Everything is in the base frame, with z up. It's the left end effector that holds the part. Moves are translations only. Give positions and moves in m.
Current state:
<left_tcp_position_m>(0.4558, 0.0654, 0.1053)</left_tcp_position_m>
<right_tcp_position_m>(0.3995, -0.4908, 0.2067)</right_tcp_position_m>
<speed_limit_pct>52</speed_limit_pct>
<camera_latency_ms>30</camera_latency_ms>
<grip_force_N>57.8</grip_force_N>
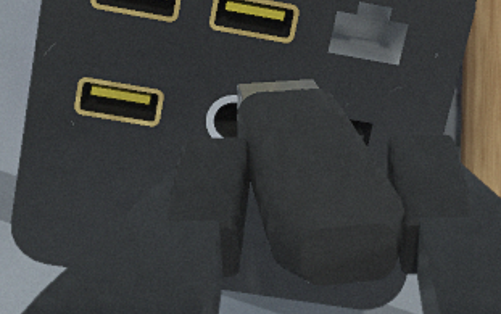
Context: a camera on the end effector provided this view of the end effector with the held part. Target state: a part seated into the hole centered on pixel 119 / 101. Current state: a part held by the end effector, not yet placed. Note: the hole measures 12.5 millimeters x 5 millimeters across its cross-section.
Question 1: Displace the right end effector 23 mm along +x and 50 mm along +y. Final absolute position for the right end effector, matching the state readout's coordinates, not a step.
(0.4225, -0.4408, 0.2067)
